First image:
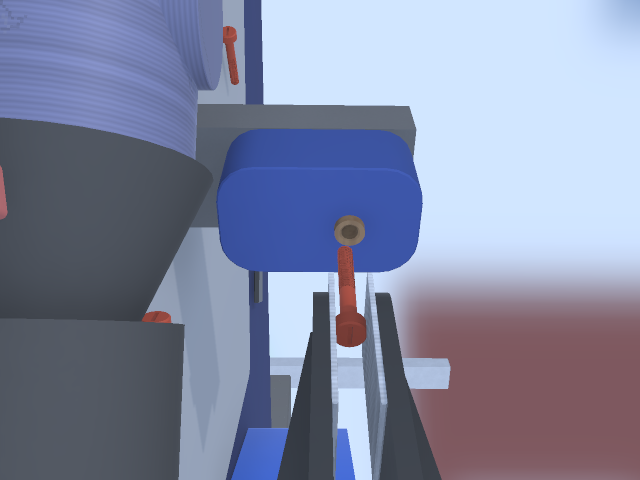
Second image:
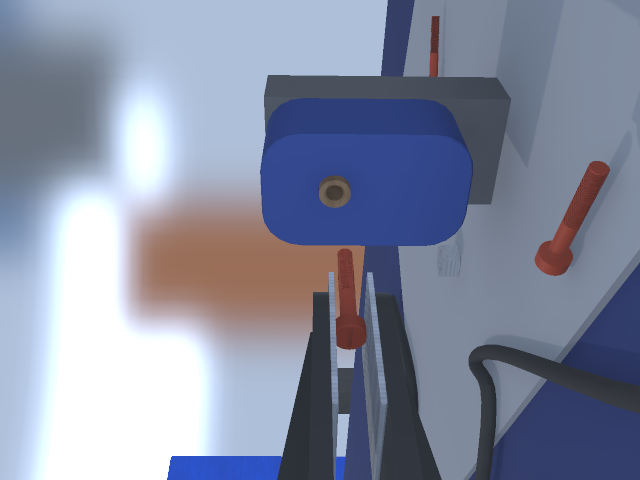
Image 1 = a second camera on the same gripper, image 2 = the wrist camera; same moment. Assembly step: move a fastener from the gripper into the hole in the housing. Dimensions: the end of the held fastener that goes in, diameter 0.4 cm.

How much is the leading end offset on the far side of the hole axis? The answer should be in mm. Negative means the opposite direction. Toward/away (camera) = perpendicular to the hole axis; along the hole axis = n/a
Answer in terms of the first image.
-7
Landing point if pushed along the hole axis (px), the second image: (342, 215)
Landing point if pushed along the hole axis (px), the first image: (342, 213)
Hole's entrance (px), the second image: (334, 194)
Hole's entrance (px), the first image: (349, 233)
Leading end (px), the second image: (344, 254)
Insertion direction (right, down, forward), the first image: [0.00, -0.57, 0.82]
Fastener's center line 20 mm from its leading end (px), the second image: (347, 304)
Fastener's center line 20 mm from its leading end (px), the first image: (347, 302)
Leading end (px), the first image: (344, 251)
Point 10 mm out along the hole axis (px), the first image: (351, 253)
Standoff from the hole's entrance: 19 mm
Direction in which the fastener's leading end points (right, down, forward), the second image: [0.00, -0.57, 0.82]

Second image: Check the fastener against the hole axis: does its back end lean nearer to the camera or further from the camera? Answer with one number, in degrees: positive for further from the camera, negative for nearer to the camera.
0

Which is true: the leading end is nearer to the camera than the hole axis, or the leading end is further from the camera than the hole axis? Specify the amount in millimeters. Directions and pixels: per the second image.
Further, 7 mm

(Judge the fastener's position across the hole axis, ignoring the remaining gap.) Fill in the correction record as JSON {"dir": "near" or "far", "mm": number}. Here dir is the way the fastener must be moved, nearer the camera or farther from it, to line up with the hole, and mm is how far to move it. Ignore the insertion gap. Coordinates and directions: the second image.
{"dir": "near", "mm": 7}
